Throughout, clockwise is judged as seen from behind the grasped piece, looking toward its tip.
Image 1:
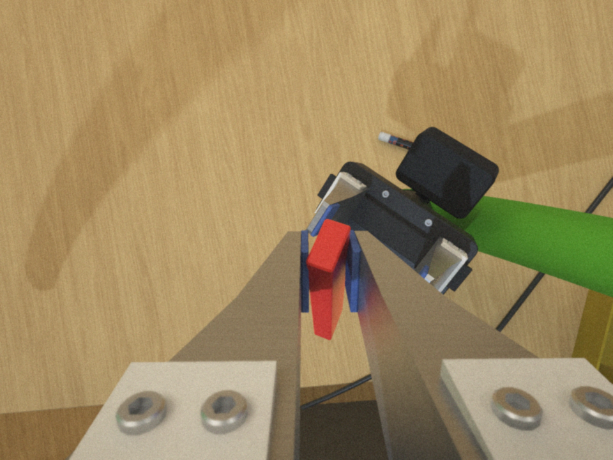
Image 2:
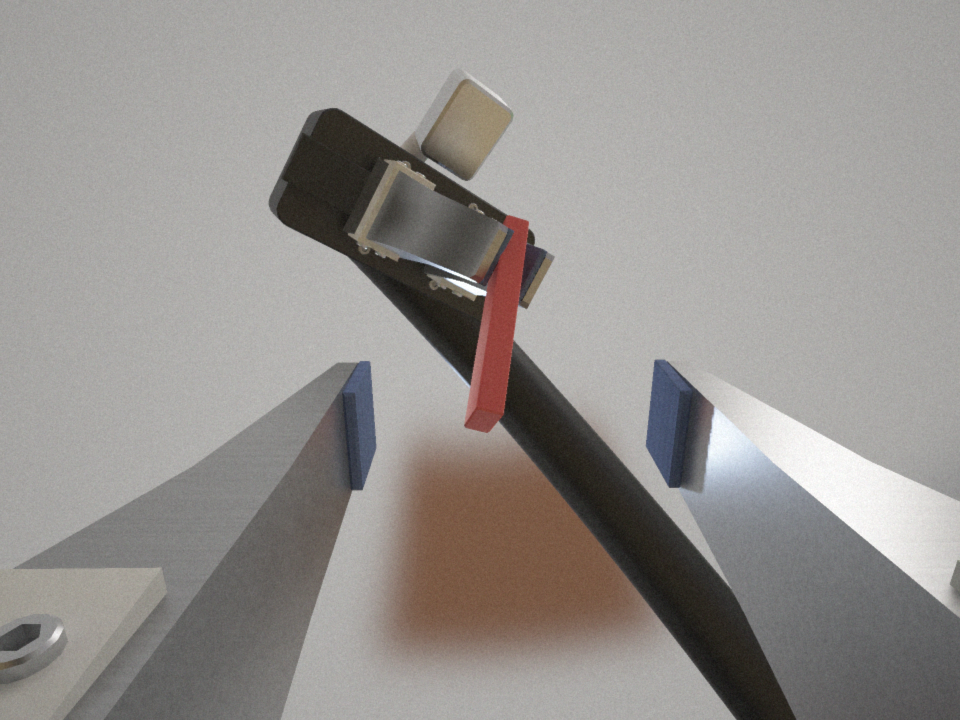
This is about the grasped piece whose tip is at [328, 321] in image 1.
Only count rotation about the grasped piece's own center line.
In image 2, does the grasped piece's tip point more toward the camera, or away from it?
Toward
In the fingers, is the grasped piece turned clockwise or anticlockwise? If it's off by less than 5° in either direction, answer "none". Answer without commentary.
Clockwise
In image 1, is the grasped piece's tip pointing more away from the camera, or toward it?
Away
